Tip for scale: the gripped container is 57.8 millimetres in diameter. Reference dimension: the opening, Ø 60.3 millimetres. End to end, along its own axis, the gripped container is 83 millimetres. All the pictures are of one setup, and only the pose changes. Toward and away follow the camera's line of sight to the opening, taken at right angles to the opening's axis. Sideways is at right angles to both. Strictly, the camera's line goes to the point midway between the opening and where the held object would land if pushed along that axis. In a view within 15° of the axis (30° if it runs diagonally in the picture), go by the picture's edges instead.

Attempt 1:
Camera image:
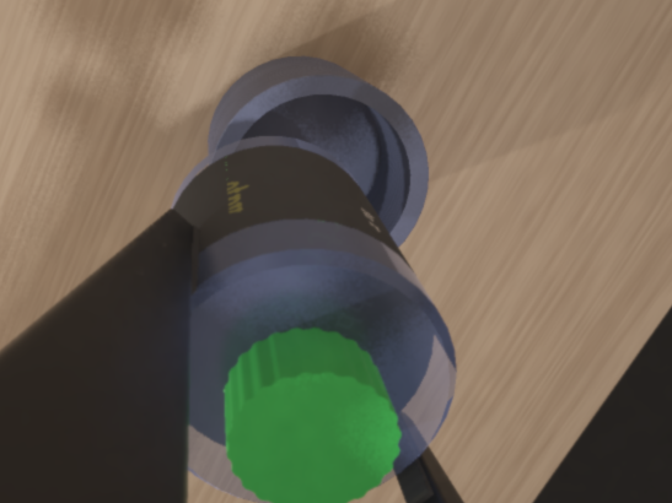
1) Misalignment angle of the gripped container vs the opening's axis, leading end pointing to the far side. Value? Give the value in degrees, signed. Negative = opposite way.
-3
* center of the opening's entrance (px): [318, 184]
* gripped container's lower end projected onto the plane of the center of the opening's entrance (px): [259, 200]
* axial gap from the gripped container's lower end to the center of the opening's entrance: 24.7 mm

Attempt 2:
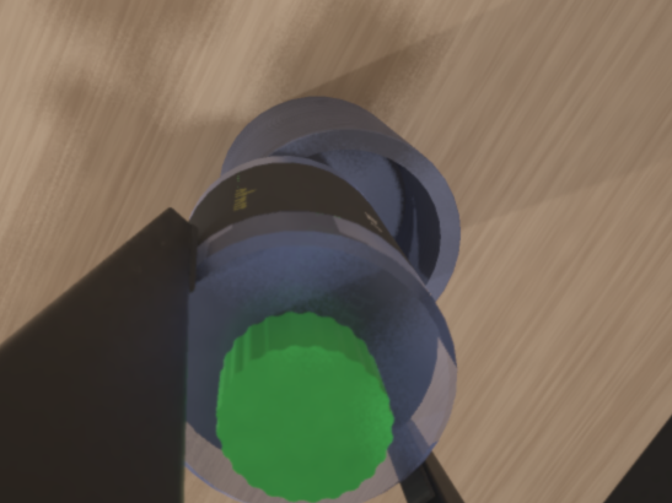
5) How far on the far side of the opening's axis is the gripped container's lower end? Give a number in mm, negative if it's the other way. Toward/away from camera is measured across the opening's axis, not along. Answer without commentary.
-7.2
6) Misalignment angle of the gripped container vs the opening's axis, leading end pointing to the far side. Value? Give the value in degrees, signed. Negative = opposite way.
5
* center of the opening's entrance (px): [340, 245]
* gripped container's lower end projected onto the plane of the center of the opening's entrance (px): [280, 243]
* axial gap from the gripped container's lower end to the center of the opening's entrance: 4.8 mm

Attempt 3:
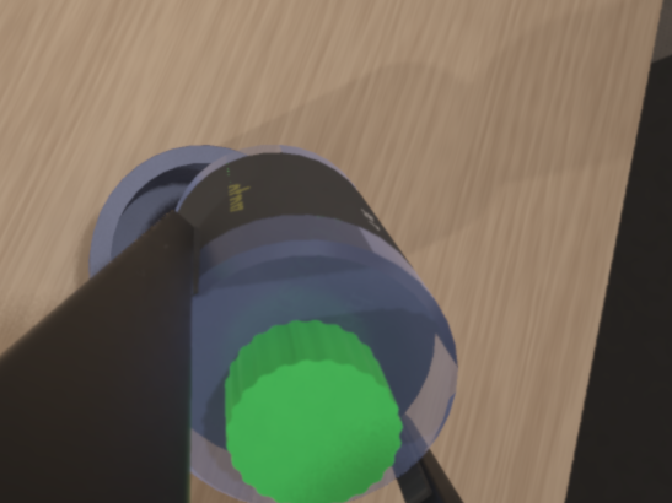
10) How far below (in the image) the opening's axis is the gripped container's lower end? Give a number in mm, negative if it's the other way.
-4.4
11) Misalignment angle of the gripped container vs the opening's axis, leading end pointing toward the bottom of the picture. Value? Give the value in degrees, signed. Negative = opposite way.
-28
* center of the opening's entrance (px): [207, 256]
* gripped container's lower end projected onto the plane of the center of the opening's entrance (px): [252, 242]
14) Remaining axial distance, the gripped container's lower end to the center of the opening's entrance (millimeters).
Unclear when looking along the axis: roughly 14 to 34 mm. A look from the side would help.

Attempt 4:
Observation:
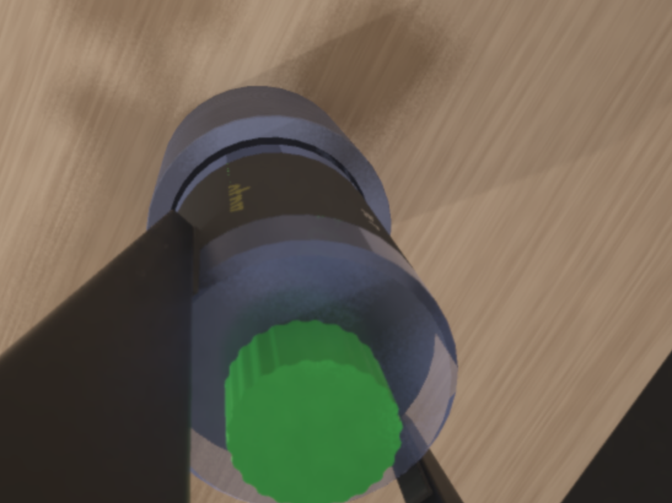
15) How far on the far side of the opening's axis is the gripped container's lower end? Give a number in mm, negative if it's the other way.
0.0
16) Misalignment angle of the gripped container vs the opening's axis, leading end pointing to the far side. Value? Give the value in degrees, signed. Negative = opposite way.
0
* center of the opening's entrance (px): [268, 235]
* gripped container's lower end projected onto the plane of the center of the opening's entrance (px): [268, 235]
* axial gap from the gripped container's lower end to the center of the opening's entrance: 1.6 mm

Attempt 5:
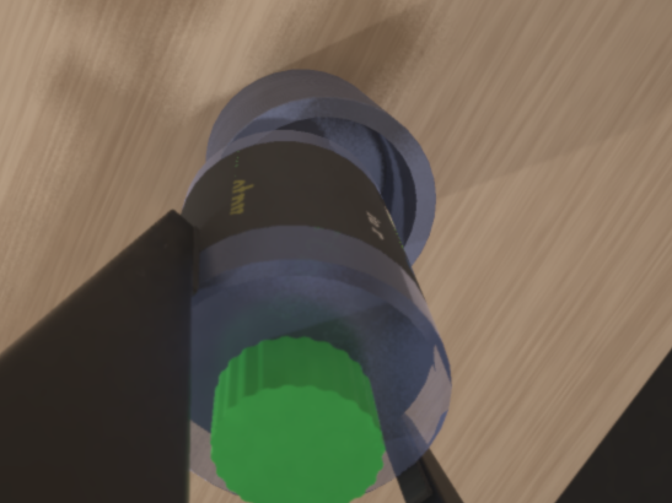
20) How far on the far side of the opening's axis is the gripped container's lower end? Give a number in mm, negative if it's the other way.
-6.8
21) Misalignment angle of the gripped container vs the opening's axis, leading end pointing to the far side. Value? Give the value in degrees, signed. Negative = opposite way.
-3
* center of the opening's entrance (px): [320, 210]
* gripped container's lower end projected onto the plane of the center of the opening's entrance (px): [277, 204]
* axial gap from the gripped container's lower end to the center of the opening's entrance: 13.8 mm

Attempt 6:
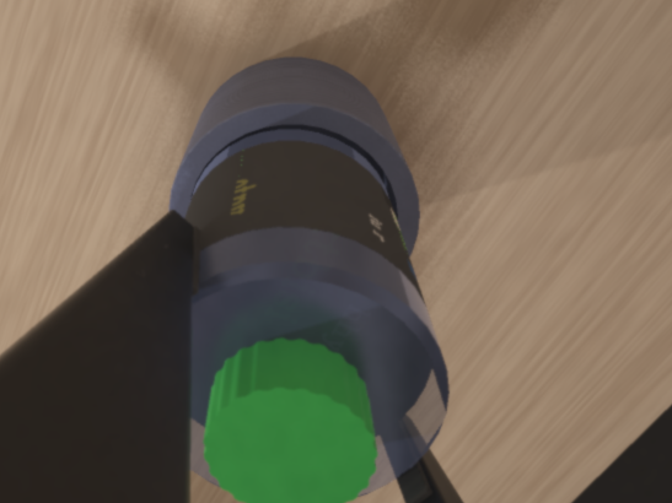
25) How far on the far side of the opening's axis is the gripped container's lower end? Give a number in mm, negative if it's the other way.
-0.8
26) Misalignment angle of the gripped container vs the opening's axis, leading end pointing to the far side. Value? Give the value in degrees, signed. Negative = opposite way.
0
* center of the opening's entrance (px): [291, 221]
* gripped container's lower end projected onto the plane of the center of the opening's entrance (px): [288, 219]
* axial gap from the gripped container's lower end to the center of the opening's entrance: 0.7 mm

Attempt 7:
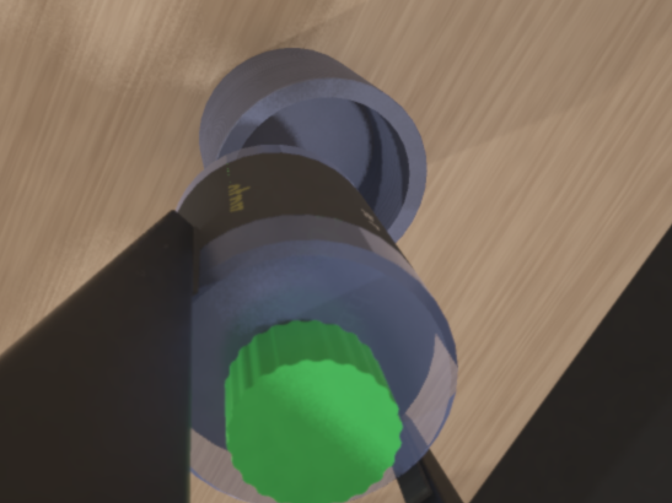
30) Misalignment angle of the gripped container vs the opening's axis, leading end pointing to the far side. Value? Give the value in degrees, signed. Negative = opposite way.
6
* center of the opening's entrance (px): [320, 186]
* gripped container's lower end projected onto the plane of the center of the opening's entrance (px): [256, 204]
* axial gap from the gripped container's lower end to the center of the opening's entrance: 23.9 mm

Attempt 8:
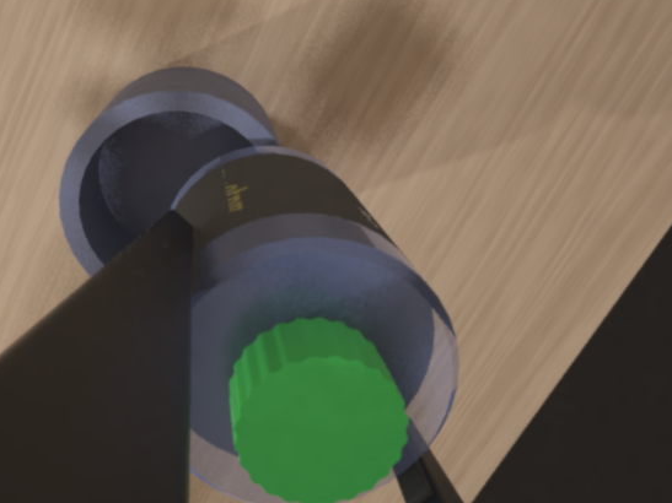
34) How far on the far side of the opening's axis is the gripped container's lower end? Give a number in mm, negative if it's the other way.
7.2
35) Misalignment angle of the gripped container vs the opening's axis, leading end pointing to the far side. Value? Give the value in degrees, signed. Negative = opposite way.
1
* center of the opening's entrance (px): [177, 207]
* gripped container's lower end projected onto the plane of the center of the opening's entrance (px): [260, 227]
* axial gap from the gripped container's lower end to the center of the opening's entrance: 9.2 mm
